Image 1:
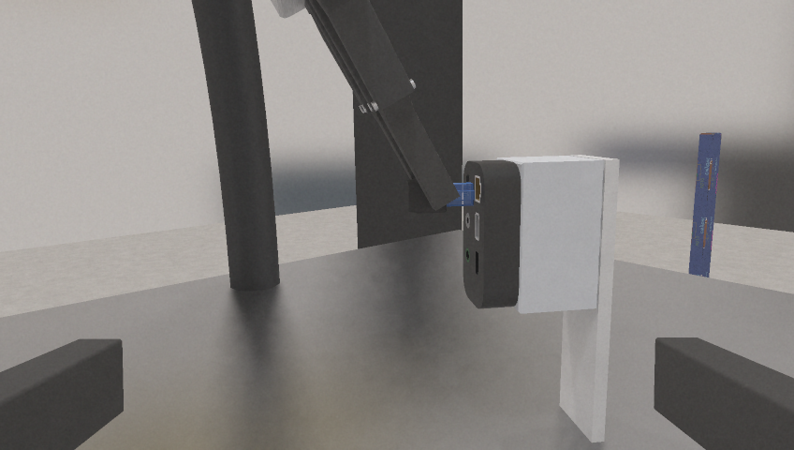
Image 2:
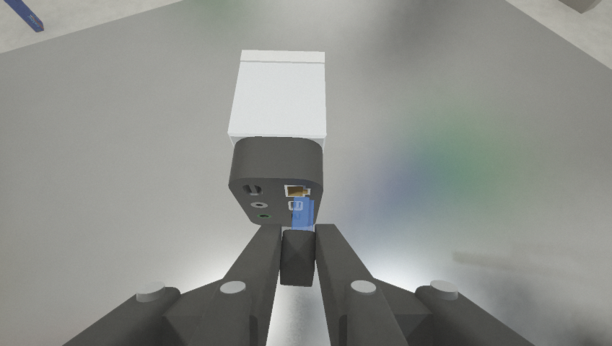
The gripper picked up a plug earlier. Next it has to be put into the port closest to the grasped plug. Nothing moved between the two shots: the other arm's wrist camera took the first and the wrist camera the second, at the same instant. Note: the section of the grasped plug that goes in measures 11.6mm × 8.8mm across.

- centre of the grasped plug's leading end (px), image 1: (472, 193)
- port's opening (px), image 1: (477, 188)
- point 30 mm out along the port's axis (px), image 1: (422, 190)
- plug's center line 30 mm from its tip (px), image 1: (416, 195)
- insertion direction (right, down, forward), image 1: [0.99, -0.04, 0.14]
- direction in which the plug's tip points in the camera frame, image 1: [0.99, -0.04, 0.10]
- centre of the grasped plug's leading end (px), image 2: (301, 200)
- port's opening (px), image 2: (295, 191)
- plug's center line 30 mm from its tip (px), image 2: (297, 272)
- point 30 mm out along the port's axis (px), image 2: (292, 262)
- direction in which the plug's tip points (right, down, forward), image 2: [0.06, -0.90, 0.44]
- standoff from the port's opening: 3.7 mm
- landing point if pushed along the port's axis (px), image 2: (301, 193)
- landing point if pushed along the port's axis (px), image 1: (479, 193)
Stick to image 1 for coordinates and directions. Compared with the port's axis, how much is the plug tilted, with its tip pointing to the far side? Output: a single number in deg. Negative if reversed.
-2
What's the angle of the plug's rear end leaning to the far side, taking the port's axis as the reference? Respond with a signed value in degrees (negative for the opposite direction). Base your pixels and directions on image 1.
2
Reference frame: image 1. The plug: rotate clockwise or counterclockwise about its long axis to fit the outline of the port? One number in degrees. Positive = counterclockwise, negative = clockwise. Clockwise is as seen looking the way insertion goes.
0
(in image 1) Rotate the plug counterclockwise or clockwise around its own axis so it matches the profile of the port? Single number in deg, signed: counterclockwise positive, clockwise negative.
0
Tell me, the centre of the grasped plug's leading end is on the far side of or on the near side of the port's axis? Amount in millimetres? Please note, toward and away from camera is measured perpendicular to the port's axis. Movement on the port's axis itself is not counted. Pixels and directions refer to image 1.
near side, 2.6 mm
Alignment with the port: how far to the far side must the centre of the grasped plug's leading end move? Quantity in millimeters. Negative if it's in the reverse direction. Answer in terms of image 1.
2.6
